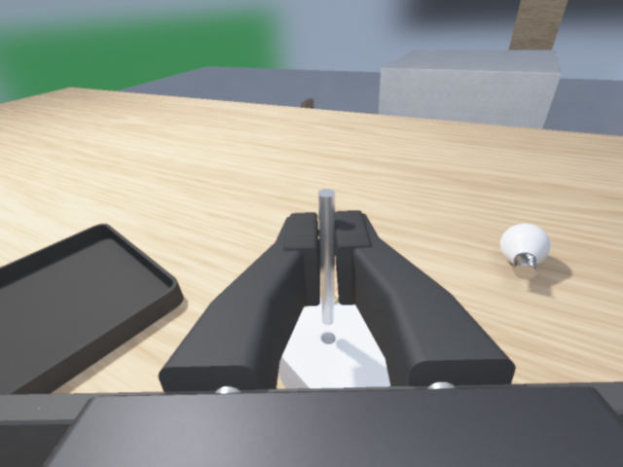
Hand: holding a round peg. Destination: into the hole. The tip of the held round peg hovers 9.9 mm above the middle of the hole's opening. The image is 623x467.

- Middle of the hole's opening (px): [328, 337]
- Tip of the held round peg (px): [327, 320]
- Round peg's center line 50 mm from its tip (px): [326, 223]
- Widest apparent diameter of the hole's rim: 15 px
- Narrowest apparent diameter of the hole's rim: 12 px
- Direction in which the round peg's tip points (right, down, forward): [0.04, 0.81, 0.58]

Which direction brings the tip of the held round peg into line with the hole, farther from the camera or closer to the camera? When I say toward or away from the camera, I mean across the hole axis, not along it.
Closer
